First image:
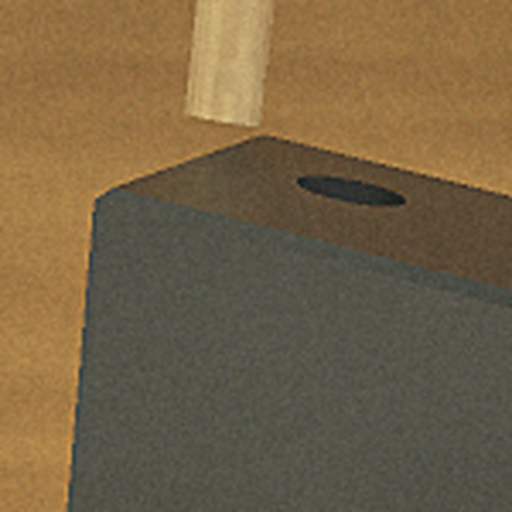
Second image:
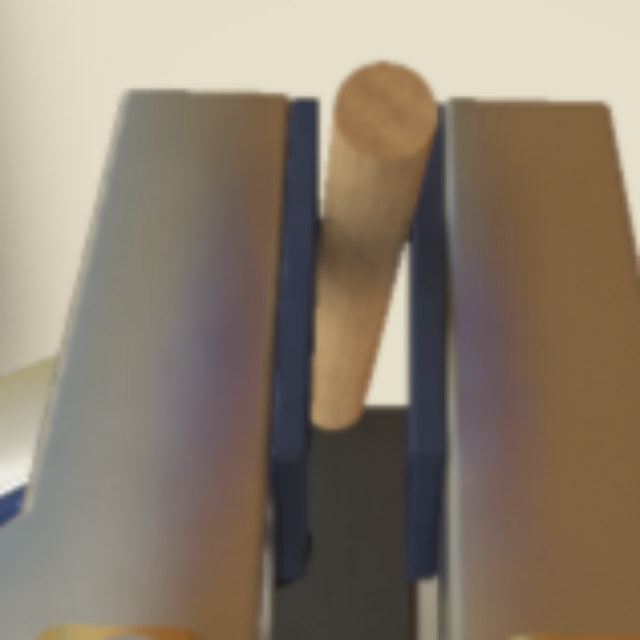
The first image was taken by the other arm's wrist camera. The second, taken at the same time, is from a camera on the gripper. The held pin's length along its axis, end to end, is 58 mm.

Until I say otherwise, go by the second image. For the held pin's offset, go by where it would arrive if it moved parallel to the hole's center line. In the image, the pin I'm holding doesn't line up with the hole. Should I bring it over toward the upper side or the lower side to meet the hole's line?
lower
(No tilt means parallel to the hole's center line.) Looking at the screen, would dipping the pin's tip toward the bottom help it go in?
No
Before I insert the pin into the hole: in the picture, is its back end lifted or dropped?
Lifted
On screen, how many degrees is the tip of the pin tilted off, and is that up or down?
3°, down
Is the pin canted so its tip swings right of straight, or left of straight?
Left
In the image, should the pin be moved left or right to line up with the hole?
Left
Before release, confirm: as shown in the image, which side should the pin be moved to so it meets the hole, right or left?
Left
